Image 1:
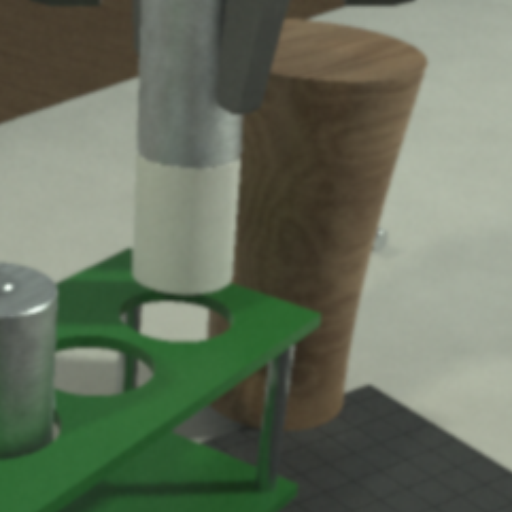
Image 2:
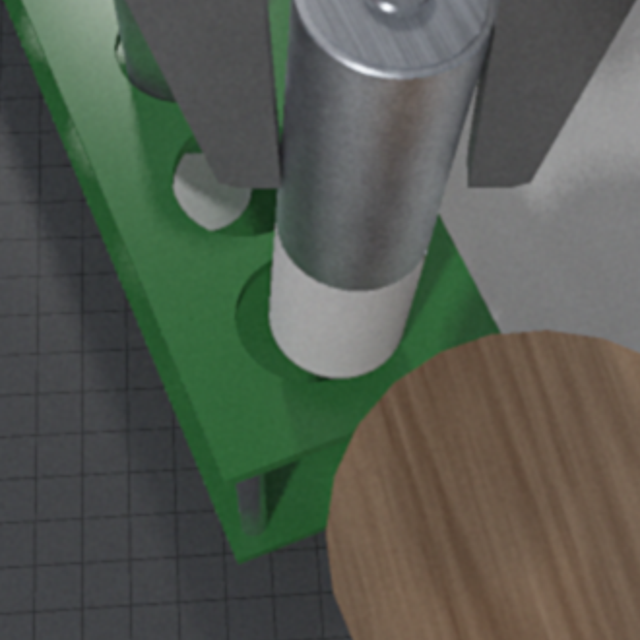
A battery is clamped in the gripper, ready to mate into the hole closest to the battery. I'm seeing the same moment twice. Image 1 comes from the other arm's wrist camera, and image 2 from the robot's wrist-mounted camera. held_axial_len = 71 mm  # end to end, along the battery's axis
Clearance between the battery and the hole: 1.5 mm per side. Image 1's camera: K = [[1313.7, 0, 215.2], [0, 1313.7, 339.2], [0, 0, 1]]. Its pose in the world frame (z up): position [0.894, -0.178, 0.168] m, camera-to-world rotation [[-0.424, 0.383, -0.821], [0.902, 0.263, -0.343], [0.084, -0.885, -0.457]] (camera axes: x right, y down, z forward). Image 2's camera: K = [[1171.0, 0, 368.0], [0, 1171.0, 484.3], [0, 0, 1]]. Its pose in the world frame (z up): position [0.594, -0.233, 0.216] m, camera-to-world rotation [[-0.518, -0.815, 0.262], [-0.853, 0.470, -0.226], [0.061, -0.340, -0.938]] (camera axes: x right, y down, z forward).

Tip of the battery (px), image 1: x=182, y=276
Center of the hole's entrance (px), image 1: x=176, y=314
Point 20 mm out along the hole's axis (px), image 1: x=183, y=226
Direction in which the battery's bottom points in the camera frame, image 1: [-0.06, 0.91, 0.42]
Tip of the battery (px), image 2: x=336, y=317
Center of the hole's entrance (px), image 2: x=308, y=315
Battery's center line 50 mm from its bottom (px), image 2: x=373, y=115
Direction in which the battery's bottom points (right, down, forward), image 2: [-0.11, 0.34, 0.93]
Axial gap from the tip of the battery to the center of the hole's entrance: 6 mm
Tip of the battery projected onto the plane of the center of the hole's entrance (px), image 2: x=335, y=336
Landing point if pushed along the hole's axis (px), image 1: x=179, y=303

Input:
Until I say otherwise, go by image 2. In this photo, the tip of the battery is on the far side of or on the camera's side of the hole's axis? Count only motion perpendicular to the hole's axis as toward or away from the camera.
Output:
Camera's side

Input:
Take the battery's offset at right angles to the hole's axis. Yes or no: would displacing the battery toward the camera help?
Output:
No

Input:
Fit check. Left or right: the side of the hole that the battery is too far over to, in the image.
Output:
Right

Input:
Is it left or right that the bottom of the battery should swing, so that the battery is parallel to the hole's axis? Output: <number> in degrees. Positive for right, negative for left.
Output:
3
